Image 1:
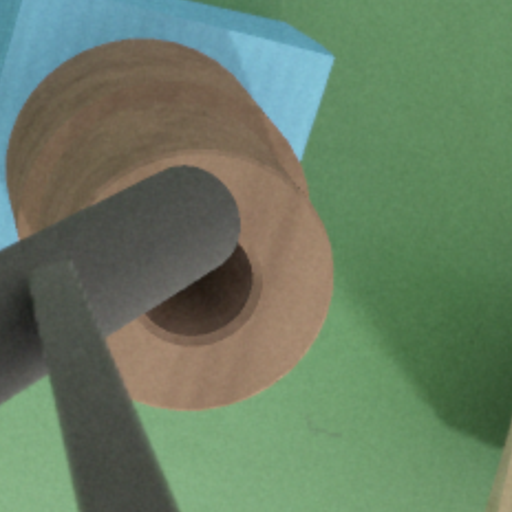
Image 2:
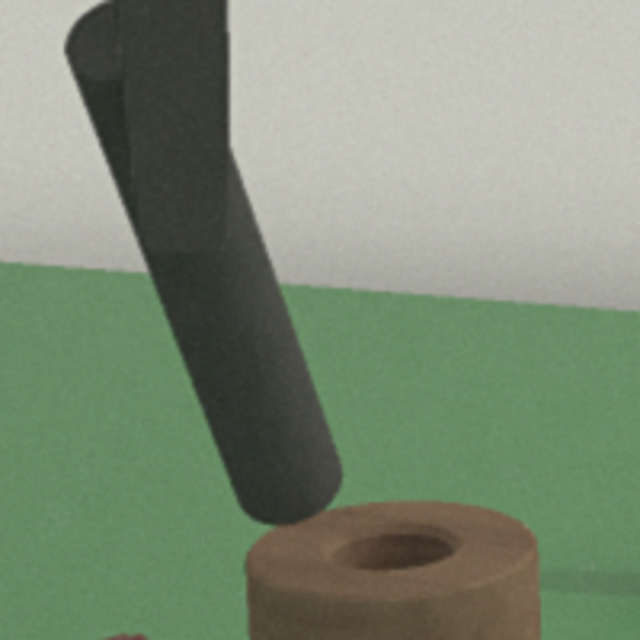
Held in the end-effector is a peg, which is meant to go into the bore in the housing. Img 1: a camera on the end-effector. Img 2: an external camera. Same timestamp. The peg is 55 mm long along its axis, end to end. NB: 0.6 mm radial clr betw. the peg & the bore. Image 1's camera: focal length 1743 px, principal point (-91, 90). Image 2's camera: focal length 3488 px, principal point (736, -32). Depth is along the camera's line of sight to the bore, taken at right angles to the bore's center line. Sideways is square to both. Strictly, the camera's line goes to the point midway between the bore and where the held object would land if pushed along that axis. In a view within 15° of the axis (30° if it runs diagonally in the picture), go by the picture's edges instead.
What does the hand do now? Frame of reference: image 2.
Tilt the peg's tail end 11 deg right and 32 deg away from the camera, pivoting on its leading end. Shift the peg 9 mm right. Then guide it straight in.
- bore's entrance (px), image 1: (195, 283)
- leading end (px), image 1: (188, 219)
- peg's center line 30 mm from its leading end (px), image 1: (20, 313)
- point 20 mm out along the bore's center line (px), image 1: (238, 371)
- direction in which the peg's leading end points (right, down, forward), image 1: [0.54, -0.17, 0.82]
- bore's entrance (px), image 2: (391, 546)
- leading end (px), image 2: (289, 482)
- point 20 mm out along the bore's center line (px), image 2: (382, 327)
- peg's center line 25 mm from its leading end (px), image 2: (220, 294)
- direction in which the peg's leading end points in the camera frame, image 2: [0.14, 0.72, 0.68]
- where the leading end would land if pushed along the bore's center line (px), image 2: (293, 551)
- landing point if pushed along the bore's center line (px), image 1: (176, 196)
